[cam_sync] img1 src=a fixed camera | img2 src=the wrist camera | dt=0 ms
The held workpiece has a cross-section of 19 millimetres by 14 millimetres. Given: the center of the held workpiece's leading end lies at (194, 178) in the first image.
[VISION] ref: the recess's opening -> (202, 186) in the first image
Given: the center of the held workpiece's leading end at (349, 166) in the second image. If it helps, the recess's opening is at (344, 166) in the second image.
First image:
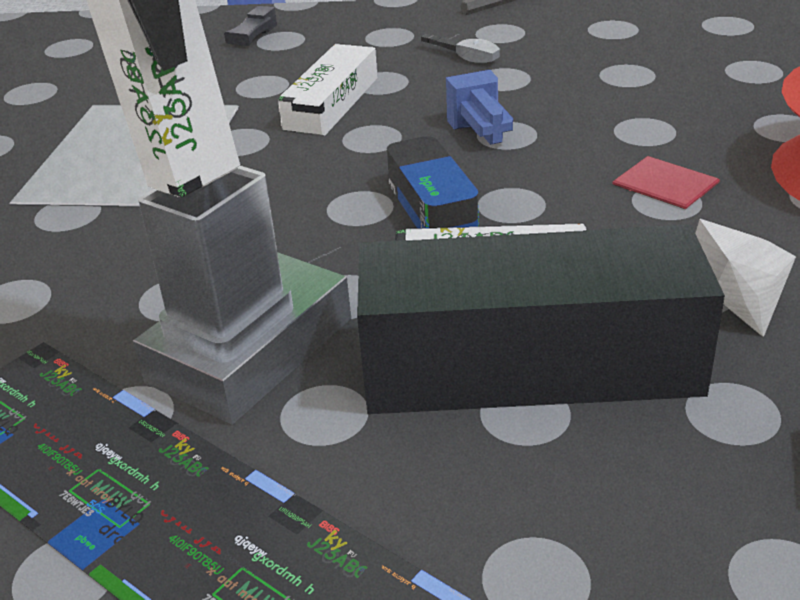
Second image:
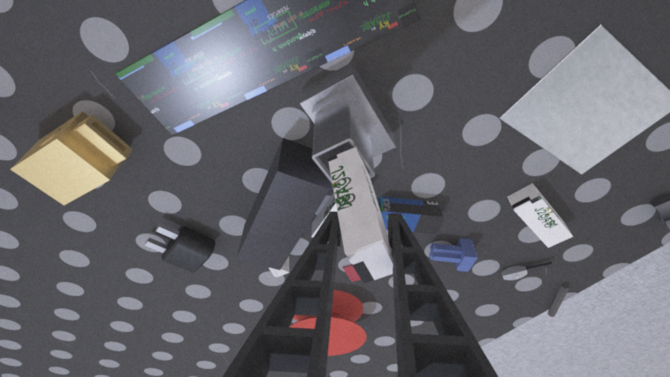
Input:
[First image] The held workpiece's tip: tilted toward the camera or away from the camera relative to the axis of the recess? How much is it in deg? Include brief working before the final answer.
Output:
If it were straight, the held workpiece would be seen about 62° from end-on
It's seen about 68° from end-on
Its tail end leans 68 - 62 = 6° away from the camera, so its tip points toward the camera
Answer: toward, 6°

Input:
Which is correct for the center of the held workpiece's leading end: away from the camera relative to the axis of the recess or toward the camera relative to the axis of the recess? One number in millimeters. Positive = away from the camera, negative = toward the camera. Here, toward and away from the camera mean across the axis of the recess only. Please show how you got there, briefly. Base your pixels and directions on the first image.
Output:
The first image: tip at (194, 178), recess at (202, 186)
The second image: tip at (349, 166), recess at (344, 166)
Let g be the gap along the axis, d the offset away from the first image's camera, and s the offset to the right in the first image
s ≈ -1.4 mm
In the first image it looks 2.4 mm out along the axis: 0.88 g + 0.47 d = 2.4
In the second image it looks 2.3 mm across the axis (right is positive): 0.97 d - 0.23 s = 2.3
Solving: g = 1.6 mm, d = 2.0 mm
Answer: 2.0

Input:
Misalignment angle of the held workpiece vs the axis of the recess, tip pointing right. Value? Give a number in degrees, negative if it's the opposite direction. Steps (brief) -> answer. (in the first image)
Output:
Tip at (194, 178)
20 mm back along its center line: (172, 103)
If it were straight, that would be at (179, 105)
The difference has a component of 7.1 px left
At about 4.23 px/mm, that's 7.1 / 4.23 = 1.7 mm
Its tail end leans asin(1.7 / 20) = 5° that way, so its tip points right
Answer: 5

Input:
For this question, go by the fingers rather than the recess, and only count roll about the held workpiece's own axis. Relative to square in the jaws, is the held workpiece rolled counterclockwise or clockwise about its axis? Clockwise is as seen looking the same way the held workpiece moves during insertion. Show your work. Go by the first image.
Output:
Across its tip, its midline runs from (167, 193) to (221, 164)
Square in the fingers, that would run from (161, 189) to (227, 167)
So it's rolled about 20° counterclockwise
Answer: counterclockwise

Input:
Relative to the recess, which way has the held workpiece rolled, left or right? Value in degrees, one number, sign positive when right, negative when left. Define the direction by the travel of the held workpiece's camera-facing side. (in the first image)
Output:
-8

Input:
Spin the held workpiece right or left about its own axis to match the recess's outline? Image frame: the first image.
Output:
right
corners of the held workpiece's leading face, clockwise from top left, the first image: (152, 188), (207, 160), (236, 168), (181, 197)
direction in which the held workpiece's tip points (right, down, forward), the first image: [0.16, 0.84, 0.52]
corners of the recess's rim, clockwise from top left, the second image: (317, 157), (348, 143), (369, 174), (340, 187)
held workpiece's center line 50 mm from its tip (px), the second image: (368, 245)
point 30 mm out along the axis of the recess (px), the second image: (345, 211)
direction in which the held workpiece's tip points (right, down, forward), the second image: [-0.11, -0.62, 0.77]
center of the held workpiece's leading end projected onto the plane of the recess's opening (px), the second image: (349, 164)
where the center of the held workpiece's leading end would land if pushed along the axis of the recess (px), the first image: (196, 184)

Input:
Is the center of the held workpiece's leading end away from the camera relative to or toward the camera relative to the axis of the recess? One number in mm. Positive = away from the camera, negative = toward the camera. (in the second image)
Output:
-0.9

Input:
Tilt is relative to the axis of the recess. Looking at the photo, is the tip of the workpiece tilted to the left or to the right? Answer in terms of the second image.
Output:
To the left.

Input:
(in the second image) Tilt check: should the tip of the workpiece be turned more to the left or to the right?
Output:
right

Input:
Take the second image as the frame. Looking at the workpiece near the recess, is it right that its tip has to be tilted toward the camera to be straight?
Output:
Yes
